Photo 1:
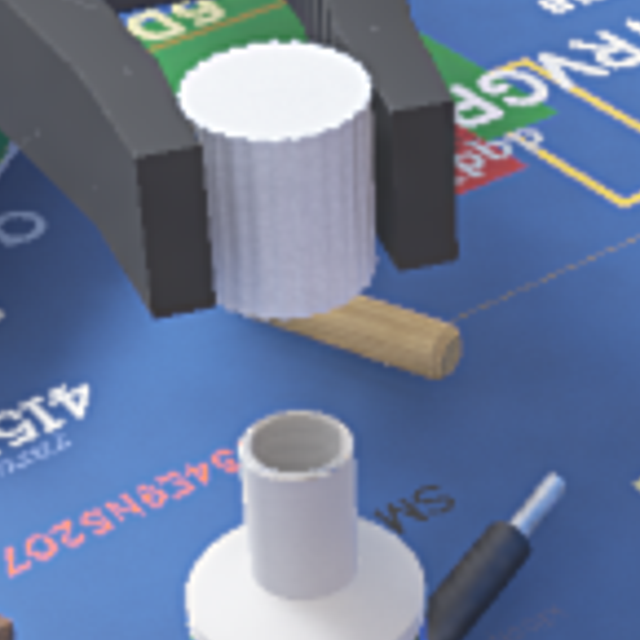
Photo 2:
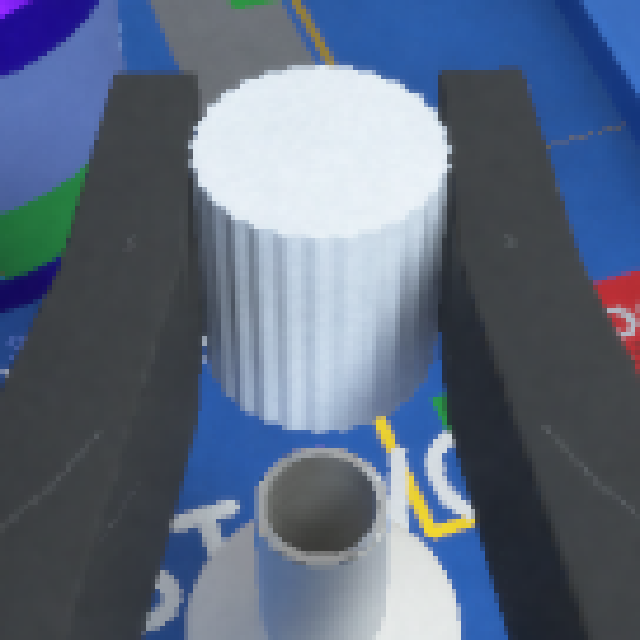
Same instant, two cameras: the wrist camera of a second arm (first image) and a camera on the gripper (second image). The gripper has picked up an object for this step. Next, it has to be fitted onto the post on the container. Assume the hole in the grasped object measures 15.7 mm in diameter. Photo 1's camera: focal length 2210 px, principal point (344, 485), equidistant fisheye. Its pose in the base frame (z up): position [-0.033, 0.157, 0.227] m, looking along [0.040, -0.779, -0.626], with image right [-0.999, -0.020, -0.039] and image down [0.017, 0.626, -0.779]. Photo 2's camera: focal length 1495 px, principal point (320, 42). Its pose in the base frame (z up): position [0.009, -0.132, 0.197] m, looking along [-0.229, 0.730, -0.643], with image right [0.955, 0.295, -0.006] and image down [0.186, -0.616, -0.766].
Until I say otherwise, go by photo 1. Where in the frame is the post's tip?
(296, 443)
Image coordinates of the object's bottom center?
(285, 265)
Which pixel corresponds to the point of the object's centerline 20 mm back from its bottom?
(275, 113)
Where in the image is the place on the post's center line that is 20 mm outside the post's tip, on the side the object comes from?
(287, 304)
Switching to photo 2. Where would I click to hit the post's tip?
(321, 503)
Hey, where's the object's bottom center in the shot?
(320, 338)
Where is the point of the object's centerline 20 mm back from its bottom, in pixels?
(320, 173)
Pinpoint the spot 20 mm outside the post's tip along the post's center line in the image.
(320, 379)
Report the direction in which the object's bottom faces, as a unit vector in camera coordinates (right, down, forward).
[0.00, 0.79, 0.62]
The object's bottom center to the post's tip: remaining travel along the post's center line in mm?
25.5 mm
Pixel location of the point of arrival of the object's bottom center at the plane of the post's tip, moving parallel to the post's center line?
(321, 501)
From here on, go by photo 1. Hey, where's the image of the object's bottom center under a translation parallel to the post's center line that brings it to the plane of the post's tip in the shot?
(296, 445)
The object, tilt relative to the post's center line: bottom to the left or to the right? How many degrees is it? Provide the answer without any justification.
left, 0.2 degrees
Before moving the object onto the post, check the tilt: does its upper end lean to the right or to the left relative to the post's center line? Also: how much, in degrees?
right, 0.2 degrees
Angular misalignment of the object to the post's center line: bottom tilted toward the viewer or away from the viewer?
away
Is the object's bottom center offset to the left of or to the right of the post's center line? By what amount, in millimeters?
right, 0.1 mm
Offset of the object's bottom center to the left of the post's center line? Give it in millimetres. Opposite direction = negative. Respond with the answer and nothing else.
-0.1
